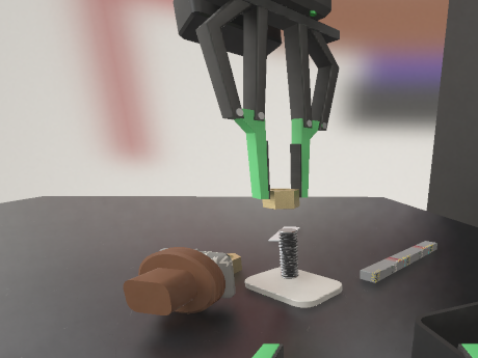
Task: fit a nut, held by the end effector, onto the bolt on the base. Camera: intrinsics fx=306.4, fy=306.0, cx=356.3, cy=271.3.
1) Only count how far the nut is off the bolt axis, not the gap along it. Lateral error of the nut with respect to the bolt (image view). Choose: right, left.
Left
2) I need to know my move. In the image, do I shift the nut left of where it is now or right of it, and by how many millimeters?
Right of it, 4.0 mm
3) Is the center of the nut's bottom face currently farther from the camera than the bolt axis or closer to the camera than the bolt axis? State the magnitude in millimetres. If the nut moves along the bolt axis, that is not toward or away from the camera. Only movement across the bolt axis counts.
Unclear from this view: somewhere between 14.0 mm closer and 4.0 mm farther. A closer look or another angle would help.
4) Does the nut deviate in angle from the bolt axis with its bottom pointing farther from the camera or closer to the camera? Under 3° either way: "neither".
neither
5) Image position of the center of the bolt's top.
x=287, y=230
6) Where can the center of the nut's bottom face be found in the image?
x=281, y=206
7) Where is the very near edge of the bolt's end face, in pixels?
x=287, y=231
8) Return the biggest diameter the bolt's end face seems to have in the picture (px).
17
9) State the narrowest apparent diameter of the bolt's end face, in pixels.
4
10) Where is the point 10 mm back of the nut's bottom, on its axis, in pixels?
x=281, y=194
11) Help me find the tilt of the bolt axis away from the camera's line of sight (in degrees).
78
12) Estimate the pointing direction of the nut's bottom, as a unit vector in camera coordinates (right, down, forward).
[-0.03, 0.94, 0.34]
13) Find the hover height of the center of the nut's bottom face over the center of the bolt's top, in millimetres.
19.6
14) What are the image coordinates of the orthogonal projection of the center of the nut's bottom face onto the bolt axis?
x=286, y=206
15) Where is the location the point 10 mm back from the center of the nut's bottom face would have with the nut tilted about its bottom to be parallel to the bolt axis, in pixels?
x=281, y=194
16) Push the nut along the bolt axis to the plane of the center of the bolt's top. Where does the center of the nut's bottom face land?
x=282, y=230
